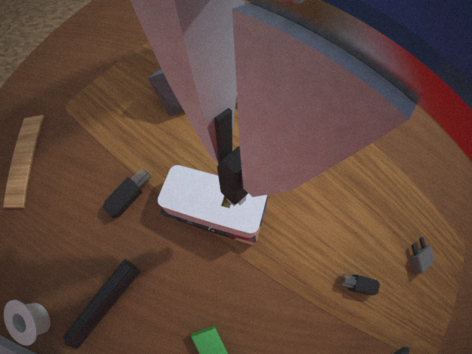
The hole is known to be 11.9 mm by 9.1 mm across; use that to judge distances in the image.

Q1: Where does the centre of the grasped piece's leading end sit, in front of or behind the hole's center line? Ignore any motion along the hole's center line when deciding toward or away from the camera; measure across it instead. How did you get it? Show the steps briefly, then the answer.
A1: Tip at [237, 197], hole at [227, 200]
Gap along the axis ≈ 29.3 mm
Pushed straight in, it lands at [236, 209]
Its miss has a component of 10.1 px toward the viewer
Scale that way ≈ 1.25 px/mm
Offset = 10.1 / 1.25 = 8.1 mm
Answer: In front

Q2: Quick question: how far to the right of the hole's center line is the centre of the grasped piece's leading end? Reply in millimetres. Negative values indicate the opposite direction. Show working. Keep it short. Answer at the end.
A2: Tip at [237, 197], hole at [227, 200]
Gap along the axis ≈ 29.3 mm
Pushed straight in, it lands at [236, 209]
Its miss has a component of 8.8 px to the right
Scale that way ≈ 1.31 px/mm
Offset = 8.8 / 1.31 = 6.7 mm
Answer: 6.7

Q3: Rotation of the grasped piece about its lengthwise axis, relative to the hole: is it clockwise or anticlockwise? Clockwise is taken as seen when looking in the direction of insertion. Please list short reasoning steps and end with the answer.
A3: Across its tip, its midline runs from [232, 192] to [241, 202]
Matched to the hole, that would run from [230, 195] to [243, 199]
So it's rolled about 30° clockwise
Answer: Clockwise

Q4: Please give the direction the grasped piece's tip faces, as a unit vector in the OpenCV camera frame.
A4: [-0.01, 0.41, 0.91]

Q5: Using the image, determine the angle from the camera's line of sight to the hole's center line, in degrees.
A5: 19 degrees

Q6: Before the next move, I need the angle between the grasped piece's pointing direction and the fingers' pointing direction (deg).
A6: 0 degrees
